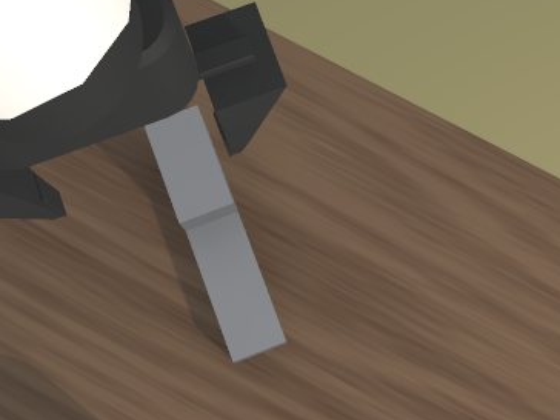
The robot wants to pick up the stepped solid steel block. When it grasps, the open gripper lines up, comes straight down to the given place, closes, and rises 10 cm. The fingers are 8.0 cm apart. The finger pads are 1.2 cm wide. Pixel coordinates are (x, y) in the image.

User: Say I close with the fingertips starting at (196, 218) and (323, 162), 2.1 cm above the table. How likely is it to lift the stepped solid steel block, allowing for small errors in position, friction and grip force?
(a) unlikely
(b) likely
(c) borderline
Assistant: a
